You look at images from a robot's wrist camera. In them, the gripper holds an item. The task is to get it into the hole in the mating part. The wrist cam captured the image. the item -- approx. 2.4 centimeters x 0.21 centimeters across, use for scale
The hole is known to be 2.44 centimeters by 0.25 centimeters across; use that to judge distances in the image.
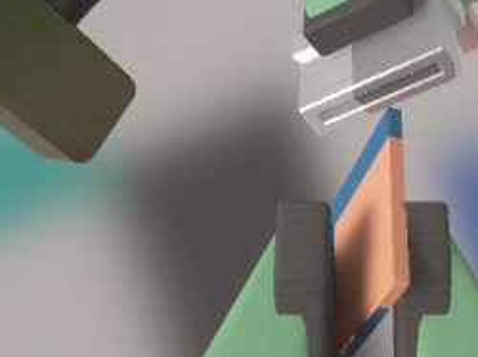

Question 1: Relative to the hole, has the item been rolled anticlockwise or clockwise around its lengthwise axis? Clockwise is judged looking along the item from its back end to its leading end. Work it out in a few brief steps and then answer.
Across its leading end, its midline runs from (358, 157) to (370, 161)
Matched to the hole, that would run from (360, 155) to (367, 163)
So it's rolled about 38° anticlockwise
Final answer: Anticlockwise

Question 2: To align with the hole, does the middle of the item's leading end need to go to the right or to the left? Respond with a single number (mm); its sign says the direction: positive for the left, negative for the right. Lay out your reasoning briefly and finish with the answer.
Leading end at (364, 159), hole at (378, 94)
Gap along the axis ≈ 19.8 mm
Pushed straight in, it lands at (364, 78)
Its miss has a component of 13.9 px to the left
Scale that way ≈ 5.64 px/mm
Offset = 13.9 / 5.64 = 2.5 mm
Final answer: -2.5

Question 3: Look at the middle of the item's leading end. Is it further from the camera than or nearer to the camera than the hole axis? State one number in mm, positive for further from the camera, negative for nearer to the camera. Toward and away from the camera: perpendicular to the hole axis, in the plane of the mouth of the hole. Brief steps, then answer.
Leading end at (364, 159), hole at (378, 94)
Gap along the axis ≈ 19.8 mm
Pushed straight in, it lands at (364, 78)
Its miss has a component of 16.2 px nearer to the camera
Scale that way ≈ 4.31 px/mm
Offset = 16.2 / 4.31 = 3.8 mm
Final answer: -3.8

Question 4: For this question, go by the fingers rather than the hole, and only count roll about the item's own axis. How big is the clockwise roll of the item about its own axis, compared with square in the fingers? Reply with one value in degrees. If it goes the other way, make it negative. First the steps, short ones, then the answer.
Across its leading end, its midline runs from (358, 157) to (370, 161)
Square in the fingers, that would run from (357, 159) to (370, 159)
So it's rolled about 23° clockwise
Final answer: +23
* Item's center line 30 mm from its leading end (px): (363, 320)
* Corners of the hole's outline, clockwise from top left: (317, 115), (436, 63), (442, 73), (324, 123)
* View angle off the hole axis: 41°
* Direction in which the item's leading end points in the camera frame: [0.00, -0.74, 0.68]
